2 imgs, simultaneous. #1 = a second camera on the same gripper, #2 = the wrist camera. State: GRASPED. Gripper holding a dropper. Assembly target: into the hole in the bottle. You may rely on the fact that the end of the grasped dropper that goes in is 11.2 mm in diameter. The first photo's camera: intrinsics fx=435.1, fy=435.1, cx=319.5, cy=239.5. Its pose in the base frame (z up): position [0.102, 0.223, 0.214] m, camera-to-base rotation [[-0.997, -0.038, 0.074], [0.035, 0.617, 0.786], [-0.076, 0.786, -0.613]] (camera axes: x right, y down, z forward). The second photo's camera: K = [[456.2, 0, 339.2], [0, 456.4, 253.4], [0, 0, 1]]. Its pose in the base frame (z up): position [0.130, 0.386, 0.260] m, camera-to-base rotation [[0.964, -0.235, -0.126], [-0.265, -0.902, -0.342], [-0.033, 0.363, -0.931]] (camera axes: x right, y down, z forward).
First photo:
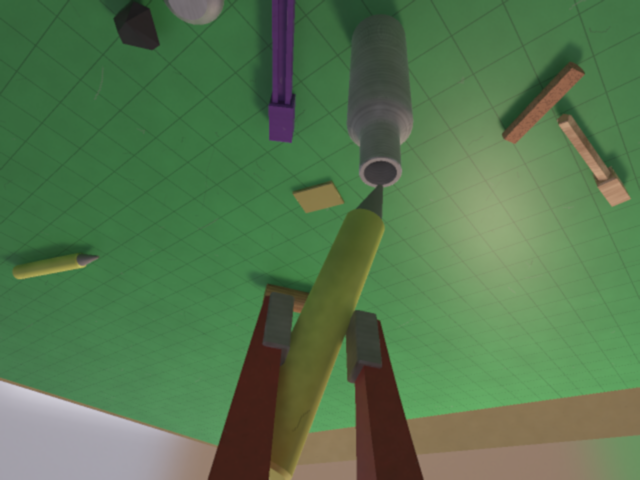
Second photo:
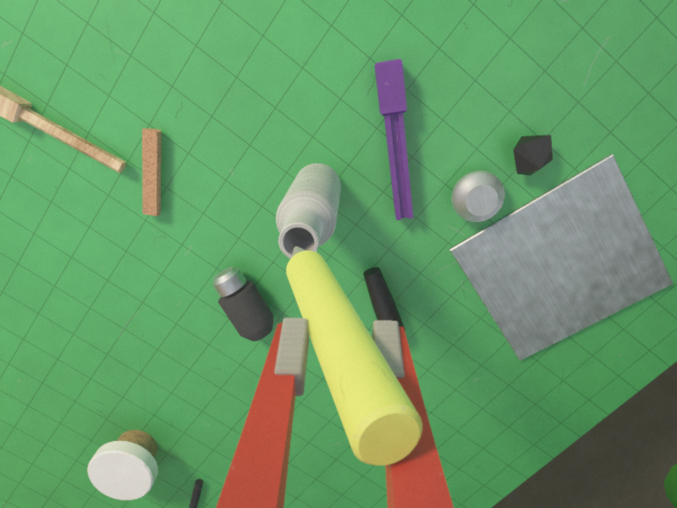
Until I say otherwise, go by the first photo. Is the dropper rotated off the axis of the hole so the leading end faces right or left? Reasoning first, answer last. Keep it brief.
Leading end at [380, 186]
50 mm back along its center line: [334, 295]
If it were straight, that would be at [381, 311]
The difference has a component of 46.9 px left
At about 3.52 px/mm, that's 46.9 / 3.52 = 13.3 mm
Its tail end leans asin(13.3 / 50) = 15° that way, so its leading end points right
Answer: Right
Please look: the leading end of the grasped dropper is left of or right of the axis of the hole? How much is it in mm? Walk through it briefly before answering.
Leading end at [380, 186], hole at [380, 173]
Gap along the axis ≈ 7.1 mm
Pushed straight in, it lands at [380, 173]
Its miss has a component of 0.1 px left
Scale that way ≈ 2.76 px/mm
Offset = 0.1 / 2.76 = 0.0 mm
Answer: 0.0 mm
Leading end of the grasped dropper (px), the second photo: [296, 249]
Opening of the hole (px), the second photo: [298, 242]
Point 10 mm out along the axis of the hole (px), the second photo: [295, 251]
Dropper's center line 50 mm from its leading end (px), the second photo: [327, 312]
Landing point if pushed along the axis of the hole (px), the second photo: [298, 242]
